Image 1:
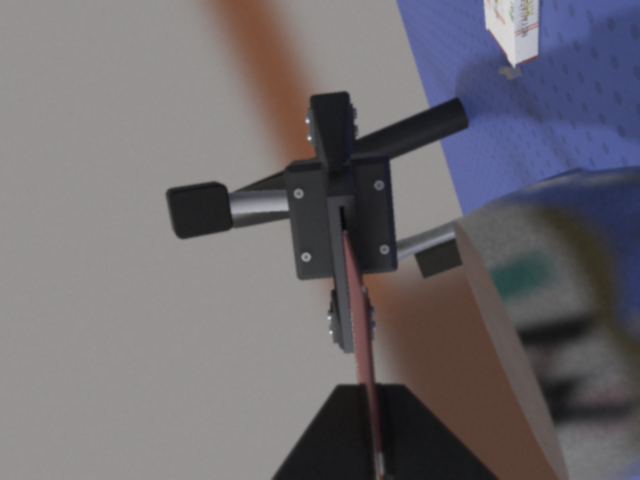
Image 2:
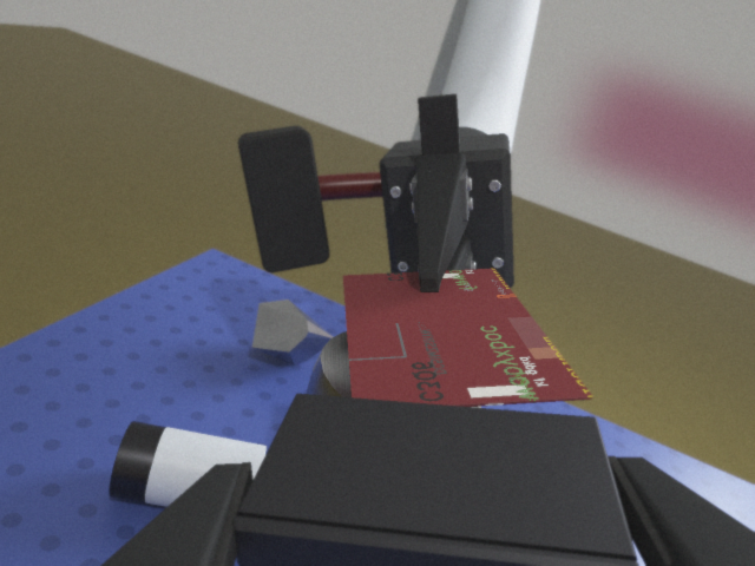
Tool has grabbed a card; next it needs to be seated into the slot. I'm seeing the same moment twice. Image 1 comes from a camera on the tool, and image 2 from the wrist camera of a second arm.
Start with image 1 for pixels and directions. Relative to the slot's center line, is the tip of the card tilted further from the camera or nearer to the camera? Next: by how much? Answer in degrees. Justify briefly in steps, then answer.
Tip at [351, 307]
50 mm back along its center line: [362, 363]
If it were straight, that would be at [359, 404]
The difference has a component of 37.6 px nearer to the camera
At about 3.22 px/mm, that's 37.6 / 3.22 = 11.7 mm
Its tail end leans asin(11.7 / 50) = 14° that way, so its tip points further from the camera
So: 14° further

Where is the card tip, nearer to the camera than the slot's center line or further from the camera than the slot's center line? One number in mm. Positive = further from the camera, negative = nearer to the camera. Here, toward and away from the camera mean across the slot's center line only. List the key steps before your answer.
Image 1: tip at [351, 307], slot at [349, 279]
Image 2: tip at [474, 405], slot at [440, 422]
Let g be the gap along the axis, d the offset away from image 1's camera, and s the offset to the right in image 1
s ≈ 0.0 mm
In image 1 it looks 9.6 mm out along the axis: 0.45 g + 0.89 d = 9.6
In image 2 it looks 4.7 mm out along the axis: 0.59 g + 0.06 d - 0.81 s = 4.7
Solving: g = 7.2 mm, d = 7.1 mm
So: +7.1

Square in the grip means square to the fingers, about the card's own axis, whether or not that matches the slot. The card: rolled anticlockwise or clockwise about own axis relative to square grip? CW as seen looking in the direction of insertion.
Anticlockwise

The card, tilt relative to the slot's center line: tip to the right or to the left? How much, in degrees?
2° left

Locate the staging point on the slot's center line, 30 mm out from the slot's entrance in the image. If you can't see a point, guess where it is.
[352, 324]

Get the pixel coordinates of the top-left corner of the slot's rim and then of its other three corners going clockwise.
[339, 209], [344, 209], [357, 341], [353, 342]

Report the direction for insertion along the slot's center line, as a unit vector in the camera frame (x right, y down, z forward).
[0.01, -0.38, 0.92]

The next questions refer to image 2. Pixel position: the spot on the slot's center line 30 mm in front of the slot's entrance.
[447, 353]

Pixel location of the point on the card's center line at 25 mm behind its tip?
[452, 353]

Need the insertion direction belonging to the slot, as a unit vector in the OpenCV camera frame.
[-0.16, 0.39, -0.91]

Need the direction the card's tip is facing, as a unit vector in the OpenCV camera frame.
[0.08, 0.36, -0.93]

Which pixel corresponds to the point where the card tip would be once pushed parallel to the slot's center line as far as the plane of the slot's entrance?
[474, 425]

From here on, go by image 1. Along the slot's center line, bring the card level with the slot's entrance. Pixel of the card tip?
[350, 296]
